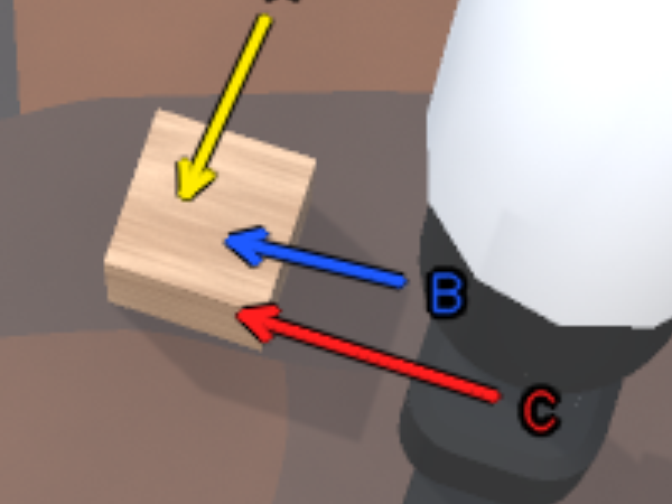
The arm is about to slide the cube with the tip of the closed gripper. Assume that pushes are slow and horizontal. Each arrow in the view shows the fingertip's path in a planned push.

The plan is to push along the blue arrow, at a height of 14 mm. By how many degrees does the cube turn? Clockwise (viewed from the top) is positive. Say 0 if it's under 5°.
0
